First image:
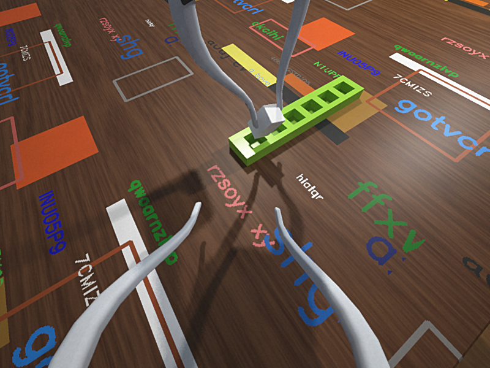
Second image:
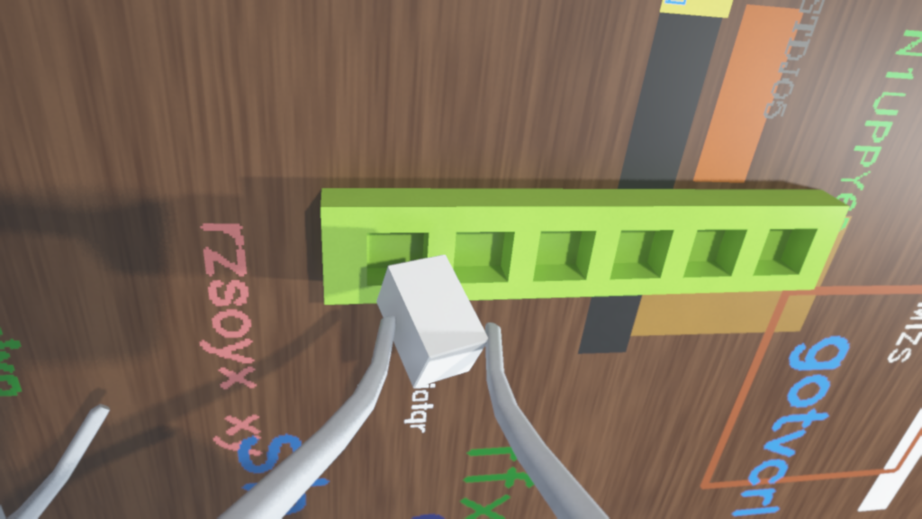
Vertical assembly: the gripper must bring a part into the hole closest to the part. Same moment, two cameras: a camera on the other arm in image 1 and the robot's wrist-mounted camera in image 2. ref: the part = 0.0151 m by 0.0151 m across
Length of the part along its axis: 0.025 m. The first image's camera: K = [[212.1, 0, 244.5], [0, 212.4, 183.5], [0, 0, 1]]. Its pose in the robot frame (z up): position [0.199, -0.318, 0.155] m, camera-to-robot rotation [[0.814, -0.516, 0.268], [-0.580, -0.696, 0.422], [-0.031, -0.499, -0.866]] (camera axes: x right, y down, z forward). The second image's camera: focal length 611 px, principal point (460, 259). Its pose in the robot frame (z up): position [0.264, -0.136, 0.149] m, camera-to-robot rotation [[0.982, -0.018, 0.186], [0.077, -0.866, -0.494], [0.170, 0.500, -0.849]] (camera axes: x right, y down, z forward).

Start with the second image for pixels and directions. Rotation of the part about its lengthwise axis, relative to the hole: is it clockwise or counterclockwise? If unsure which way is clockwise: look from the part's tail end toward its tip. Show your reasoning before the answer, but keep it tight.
Across its tip, its midline runs from (381, 283) to (436, 271)
Matched to the hole, that would run from (381, 284) to (437, 269)
So it's rolled about 5° clockwise
Final answer: clockwise
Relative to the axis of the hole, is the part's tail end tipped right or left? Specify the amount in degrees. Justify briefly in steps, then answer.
Tip at (409, 277)
20 mm back along its center line: (442, 345)
If it were straight, that would be at (418, 324)
The difference has a component of 20.1 px right
At about 4.42 px/mm, that's 20.1 / 4.42 = 4.5 mm
Its tail end leans asin(4.5 / 20) = 13° that way, so its tip points left
Final answer: right, 13°
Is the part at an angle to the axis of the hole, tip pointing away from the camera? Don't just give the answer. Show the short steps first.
If it were straight, the part would be seen about 32° from end-on
It's seen about 62° from end-on
Its tail end leans 62 - 32 = 30° away from the camera, so its tip points toward the camera
Final answer: no
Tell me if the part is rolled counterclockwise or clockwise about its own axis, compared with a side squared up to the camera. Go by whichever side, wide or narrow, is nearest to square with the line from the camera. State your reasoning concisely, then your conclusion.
Across its tip, its midline runs from (381, 283) to (436, 271)
Square to the camera, that would run from (381, 290) to (437, 264)
So it's rolled about 26° clockwise
Final answer: clockwise
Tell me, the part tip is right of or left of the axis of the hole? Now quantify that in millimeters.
right, 2.3 mm
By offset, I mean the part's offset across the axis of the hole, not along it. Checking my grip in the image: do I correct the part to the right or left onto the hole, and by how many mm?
Left, 2.3 mm
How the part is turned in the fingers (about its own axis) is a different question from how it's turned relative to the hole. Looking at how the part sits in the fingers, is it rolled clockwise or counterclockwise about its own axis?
clockwise
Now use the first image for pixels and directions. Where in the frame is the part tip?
(257, 129)
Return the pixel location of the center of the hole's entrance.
(255, 138)
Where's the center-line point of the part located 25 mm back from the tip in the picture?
(274, 113)
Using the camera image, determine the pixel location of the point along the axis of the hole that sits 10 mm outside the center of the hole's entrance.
(255, 130)
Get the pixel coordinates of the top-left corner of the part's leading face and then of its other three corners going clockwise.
(246, 123), (260, 120), (267, 135), (254, 139)
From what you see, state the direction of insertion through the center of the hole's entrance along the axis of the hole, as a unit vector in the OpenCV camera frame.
[0.03, 0.50, 0.87]
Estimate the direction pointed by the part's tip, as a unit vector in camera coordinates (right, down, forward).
[-0.47, 0.29, 0.83]
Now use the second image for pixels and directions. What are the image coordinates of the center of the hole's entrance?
(397, 259)
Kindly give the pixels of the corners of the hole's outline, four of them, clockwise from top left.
(366, 232), (429, 232), (426, 284), (366, 285)
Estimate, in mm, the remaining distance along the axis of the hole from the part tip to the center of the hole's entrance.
9.2 mm
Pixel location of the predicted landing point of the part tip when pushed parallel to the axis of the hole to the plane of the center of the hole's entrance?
(406, 258)
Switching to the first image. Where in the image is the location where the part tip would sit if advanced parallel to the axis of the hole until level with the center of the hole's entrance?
(257, 137)
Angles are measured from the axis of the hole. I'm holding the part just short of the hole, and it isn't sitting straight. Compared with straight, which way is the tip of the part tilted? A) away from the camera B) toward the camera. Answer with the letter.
A
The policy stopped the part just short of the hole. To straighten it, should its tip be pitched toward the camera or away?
Its tip should be pitched toward the camera.
